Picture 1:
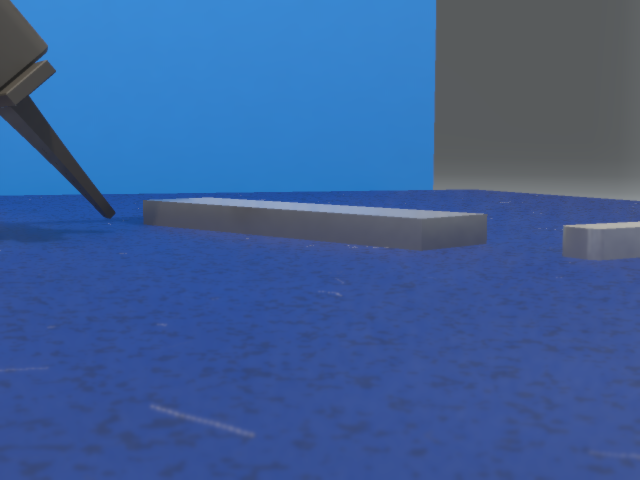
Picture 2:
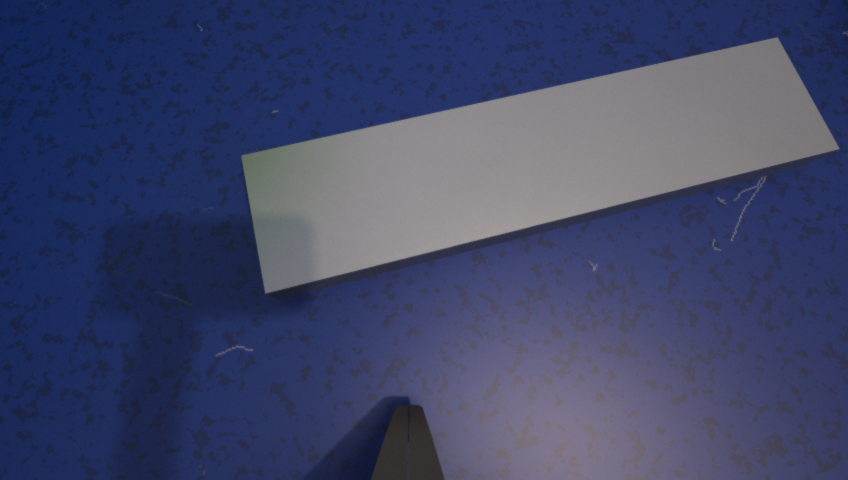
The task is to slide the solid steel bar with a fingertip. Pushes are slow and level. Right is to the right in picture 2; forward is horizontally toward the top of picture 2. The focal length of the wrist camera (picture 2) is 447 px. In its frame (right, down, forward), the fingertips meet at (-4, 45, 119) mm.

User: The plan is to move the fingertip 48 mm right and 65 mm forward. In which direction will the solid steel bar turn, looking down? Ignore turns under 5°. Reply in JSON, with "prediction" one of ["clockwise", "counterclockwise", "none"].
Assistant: {"prediction": "none"}

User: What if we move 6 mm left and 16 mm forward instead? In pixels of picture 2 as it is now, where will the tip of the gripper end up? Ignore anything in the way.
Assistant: (387, 348)

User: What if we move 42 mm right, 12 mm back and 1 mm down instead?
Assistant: (568, 455)
